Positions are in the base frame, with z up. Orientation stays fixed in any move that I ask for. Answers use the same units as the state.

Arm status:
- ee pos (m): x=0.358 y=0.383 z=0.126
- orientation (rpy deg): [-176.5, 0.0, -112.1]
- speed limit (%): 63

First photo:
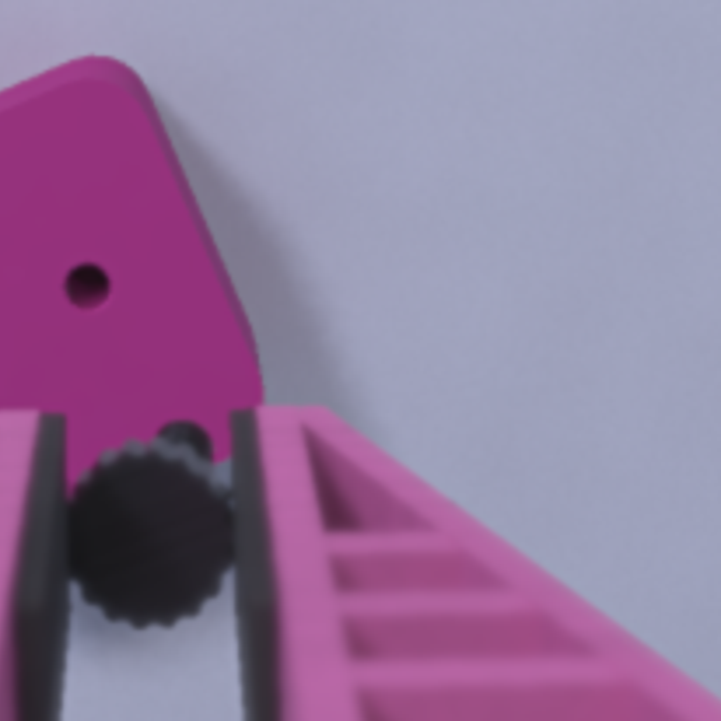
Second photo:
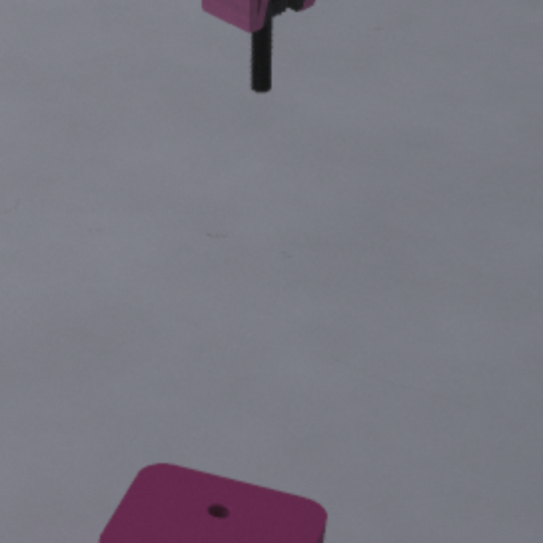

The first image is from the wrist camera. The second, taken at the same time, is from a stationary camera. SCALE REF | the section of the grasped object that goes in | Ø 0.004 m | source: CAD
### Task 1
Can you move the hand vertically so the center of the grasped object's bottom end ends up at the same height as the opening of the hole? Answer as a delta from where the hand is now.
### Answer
x=0.000 y=0.000 z=-0.089
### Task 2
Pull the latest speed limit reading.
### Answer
63%
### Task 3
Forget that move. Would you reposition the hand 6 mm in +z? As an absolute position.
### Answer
x=0.358 y=0.383 z=0.132
